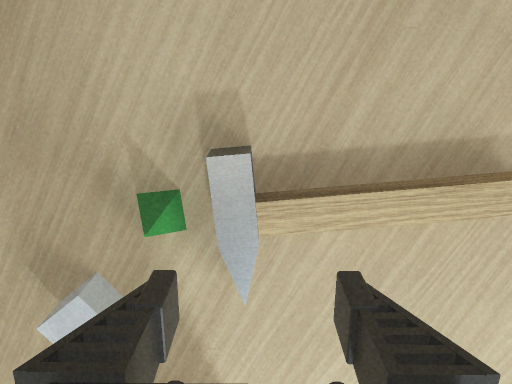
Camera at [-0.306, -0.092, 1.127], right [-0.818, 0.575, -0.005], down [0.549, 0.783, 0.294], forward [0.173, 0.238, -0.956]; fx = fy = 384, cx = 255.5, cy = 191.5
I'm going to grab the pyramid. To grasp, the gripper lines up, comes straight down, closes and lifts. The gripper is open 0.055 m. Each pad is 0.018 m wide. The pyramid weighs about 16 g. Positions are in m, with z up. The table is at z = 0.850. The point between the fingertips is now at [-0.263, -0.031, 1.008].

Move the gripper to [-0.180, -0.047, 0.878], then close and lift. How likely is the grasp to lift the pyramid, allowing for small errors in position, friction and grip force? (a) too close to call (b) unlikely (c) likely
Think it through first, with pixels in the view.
Open fingertips: [107, 236] and [185, 236]
Their height above the table: 0.028 m
Way in: clear.
The fingers overlap it by 0.017 m from their tips.
Width at the pads: 0.013 m
Once gripped, the pads press on it about 20° from head-on.
Weight: about 16 g
Center of mass: [158, 217], 0.003 m horizontally from the middle of where it's gripped
The pads can hold that.
Answer: c
